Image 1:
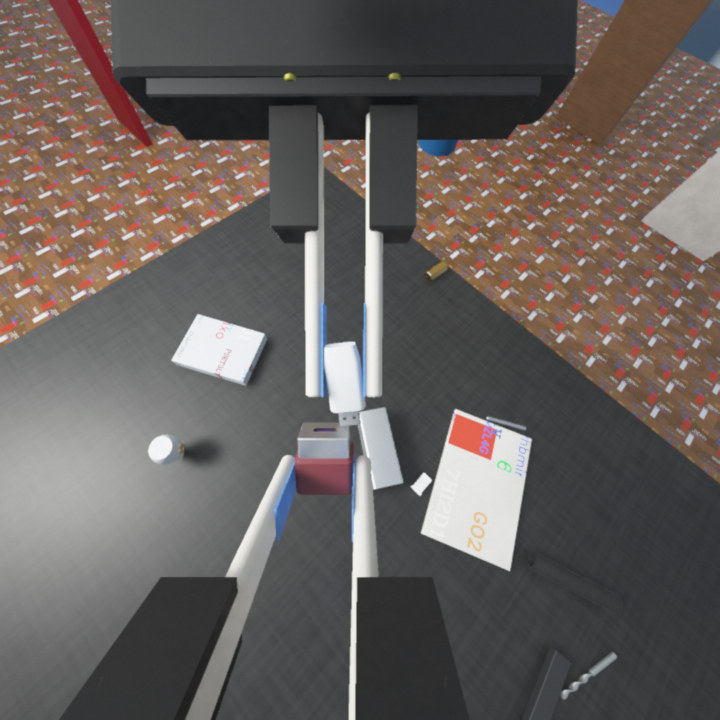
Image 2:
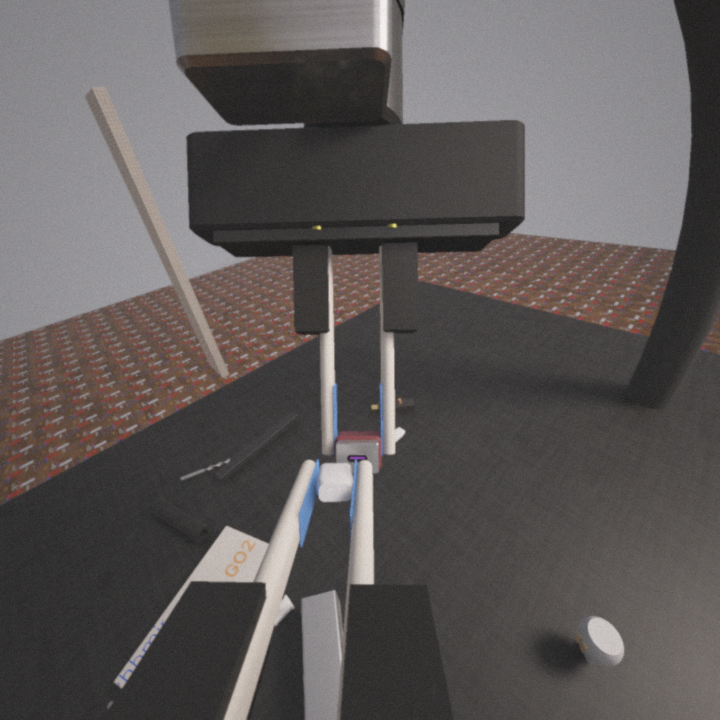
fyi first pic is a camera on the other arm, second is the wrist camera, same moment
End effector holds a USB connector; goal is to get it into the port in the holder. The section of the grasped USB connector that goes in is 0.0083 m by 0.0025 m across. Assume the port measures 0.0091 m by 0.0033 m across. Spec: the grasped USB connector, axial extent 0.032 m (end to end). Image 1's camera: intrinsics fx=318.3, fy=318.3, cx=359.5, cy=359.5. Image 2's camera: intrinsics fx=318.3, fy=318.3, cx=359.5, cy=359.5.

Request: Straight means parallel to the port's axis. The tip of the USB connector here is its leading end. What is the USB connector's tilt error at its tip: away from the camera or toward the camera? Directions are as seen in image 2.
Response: The tip is off by 2° away from the camera.
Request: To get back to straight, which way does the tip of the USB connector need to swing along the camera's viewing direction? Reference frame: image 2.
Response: Toward the camera
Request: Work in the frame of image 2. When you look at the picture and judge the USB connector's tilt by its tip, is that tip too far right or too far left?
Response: The tip is too far left.
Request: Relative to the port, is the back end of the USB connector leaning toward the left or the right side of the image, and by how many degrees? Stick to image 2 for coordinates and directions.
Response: Toward the right side, 6 degrees
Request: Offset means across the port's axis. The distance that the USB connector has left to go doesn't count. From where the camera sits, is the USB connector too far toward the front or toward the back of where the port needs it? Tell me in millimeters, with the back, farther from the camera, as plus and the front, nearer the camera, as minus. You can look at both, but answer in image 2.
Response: +6.2 mm
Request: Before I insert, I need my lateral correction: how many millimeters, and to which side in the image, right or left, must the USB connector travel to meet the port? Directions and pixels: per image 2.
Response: 8.3 mm, right
